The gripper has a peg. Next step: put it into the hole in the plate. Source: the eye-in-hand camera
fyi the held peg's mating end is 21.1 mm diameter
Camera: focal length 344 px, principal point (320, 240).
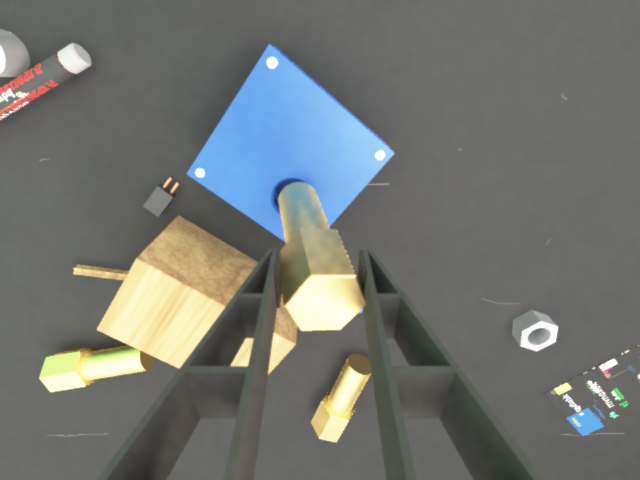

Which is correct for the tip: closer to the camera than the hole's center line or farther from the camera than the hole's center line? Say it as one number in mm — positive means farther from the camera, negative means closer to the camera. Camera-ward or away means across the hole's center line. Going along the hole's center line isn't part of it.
-2.1
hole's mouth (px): (292, 199)
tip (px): (298, 199)
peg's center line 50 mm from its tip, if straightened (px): (291, 241)
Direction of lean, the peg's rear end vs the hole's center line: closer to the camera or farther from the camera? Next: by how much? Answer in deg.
farther, 6.6 degrees
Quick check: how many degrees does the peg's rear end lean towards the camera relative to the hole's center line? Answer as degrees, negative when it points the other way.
-6.6
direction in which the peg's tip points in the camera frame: [-0.18, -0.57, 0.80]
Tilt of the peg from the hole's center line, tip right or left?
left
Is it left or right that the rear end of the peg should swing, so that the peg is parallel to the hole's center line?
left
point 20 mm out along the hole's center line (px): (289, 212)
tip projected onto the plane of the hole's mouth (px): (298, 196)
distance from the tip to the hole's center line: 3.5 mm
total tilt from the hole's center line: 13.8 degrees
